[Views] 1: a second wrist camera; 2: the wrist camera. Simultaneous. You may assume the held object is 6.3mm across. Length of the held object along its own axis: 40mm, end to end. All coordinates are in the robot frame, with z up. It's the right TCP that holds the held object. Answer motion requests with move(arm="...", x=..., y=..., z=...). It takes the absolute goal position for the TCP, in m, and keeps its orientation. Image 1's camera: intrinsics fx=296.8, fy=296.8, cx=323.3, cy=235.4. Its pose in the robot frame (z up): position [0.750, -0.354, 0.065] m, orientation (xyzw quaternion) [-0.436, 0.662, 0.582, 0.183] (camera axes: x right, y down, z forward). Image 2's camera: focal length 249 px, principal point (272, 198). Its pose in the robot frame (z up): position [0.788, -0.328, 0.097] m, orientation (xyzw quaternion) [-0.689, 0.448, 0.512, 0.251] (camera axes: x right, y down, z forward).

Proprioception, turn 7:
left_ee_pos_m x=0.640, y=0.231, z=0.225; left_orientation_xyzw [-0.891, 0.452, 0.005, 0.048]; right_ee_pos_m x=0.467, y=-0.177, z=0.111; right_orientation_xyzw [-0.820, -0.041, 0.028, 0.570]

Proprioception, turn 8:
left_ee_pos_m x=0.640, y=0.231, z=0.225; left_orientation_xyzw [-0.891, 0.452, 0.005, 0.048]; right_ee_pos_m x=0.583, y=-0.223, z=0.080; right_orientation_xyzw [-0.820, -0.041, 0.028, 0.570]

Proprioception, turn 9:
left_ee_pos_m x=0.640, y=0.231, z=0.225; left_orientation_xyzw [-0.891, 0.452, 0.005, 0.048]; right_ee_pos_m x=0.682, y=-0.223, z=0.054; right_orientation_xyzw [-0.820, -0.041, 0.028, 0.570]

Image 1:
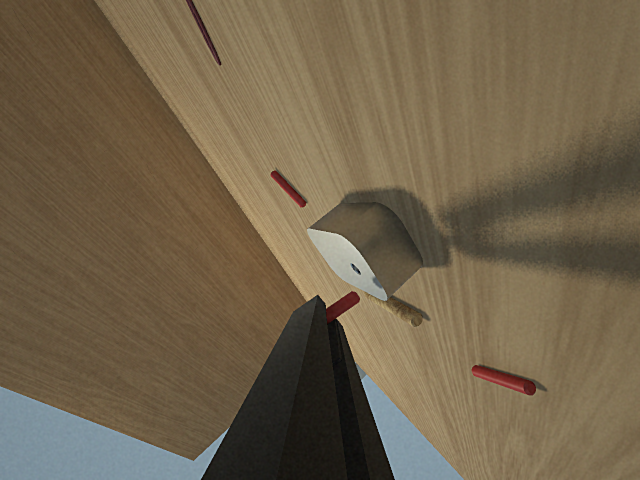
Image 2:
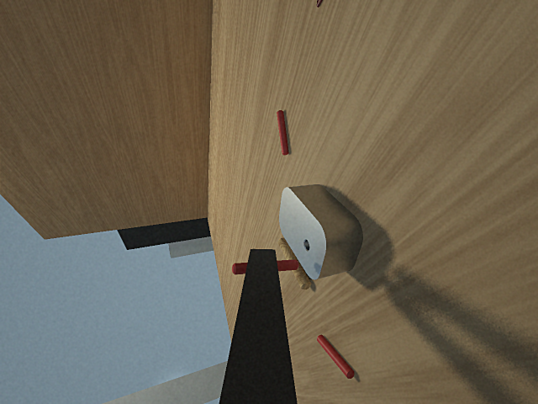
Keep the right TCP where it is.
move(arm="right", x=0.682, y=-0.223, z=0.054)
